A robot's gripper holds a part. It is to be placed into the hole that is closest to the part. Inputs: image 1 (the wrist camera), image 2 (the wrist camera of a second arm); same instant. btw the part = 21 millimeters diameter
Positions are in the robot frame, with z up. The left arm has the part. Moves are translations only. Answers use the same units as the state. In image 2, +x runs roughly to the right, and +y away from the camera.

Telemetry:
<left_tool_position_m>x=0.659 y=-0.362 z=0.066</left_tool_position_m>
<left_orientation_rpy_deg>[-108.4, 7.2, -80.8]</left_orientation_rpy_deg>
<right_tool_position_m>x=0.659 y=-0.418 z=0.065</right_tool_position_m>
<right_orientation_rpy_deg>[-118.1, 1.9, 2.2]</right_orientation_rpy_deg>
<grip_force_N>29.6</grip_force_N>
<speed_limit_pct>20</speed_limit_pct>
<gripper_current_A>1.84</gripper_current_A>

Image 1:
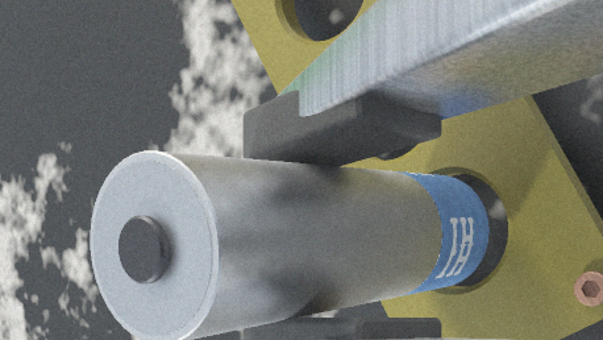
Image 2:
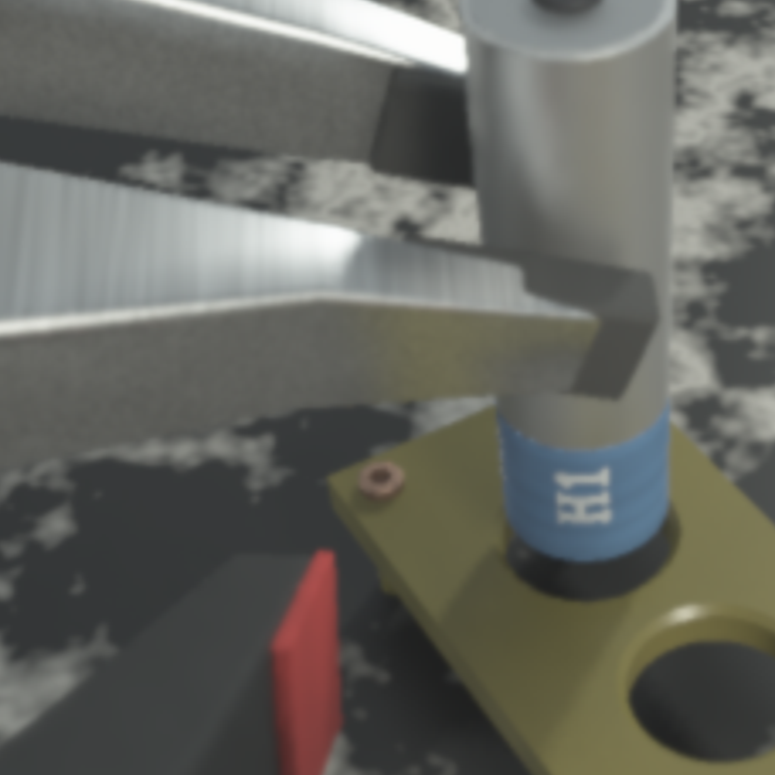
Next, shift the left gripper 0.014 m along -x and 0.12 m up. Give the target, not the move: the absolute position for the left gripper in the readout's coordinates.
x=0.645 y=-0.362 z=0.186
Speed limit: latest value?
20%
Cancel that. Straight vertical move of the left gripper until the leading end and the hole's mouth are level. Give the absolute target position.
x=0.659 y=-0.362 z=0.060
